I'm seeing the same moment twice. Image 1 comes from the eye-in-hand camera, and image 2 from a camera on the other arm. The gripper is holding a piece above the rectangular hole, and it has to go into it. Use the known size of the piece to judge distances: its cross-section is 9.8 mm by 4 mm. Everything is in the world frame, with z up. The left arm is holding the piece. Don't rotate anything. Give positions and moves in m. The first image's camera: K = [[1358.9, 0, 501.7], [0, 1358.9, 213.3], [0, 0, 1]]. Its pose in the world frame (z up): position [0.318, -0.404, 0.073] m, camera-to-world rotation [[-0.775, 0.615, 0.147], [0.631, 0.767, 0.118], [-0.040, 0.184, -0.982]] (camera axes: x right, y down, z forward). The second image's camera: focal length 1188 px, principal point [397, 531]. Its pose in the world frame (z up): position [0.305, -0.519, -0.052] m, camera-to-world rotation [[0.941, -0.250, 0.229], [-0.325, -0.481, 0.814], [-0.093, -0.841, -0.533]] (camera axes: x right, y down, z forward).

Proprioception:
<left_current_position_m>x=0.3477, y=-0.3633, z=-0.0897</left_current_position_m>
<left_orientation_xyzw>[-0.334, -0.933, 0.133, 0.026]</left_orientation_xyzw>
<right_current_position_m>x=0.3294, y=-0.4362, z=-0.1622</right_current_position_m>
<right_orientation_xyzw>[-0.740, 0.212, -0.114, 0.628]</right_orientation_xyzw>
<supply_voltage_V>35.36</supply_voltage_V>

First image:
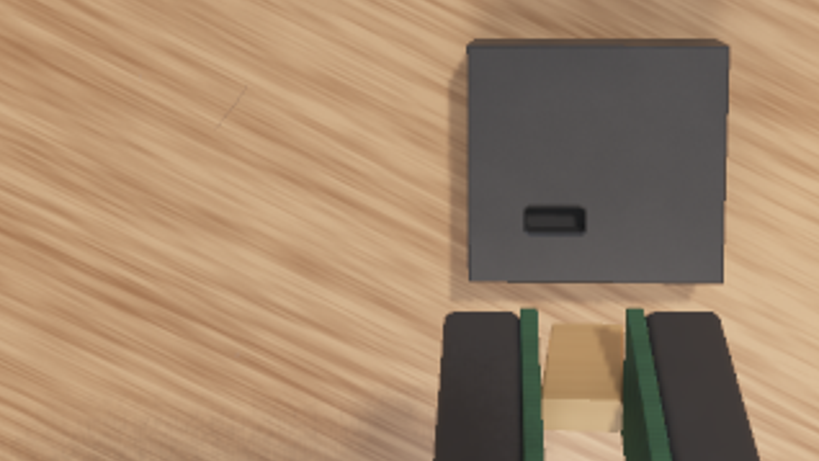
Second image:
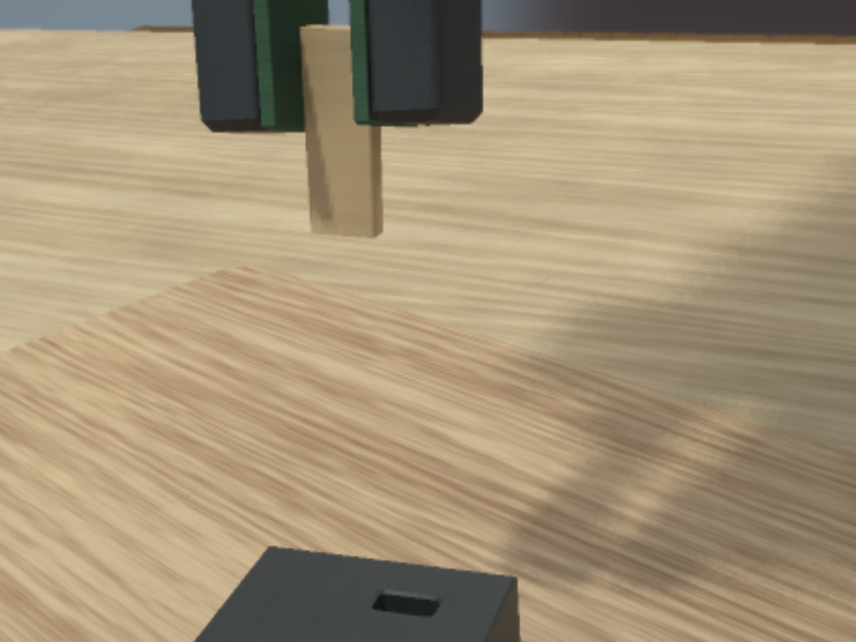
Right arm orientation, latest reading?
[-0.740, 0.212, -0.114, 0.628]

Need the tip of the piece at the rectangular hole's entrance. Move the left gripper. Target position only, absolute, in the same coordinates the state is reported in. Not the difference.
x=0.3484, y=-0.3696, z=-0.1494

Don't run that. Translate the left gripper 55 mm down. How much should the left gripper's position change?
x=0.0000, y=0.0000, z=-0.0550
